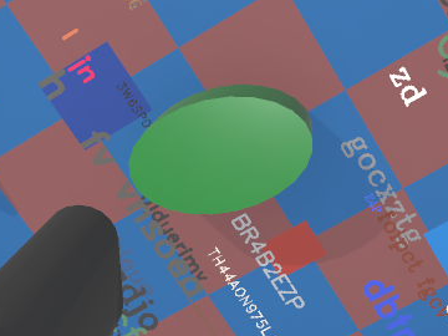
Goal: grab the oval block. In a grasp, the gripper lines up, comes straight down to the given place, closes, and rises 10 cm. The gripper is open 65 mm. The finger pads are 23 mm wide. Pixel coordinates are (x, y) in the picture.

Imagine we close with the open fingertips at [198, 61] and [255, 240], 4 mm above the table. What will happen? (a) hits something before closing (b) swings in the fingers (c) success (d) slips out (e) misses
c
